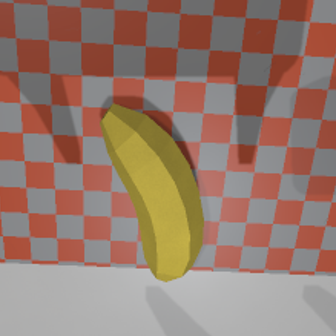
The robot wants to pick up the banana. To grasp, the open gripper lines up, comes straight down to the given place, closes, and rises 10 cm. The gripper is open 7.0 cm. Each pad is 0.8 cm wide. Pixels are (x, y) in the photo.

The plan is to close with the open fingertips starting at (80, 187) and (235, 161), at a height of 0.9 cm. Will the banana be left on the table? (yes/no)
no
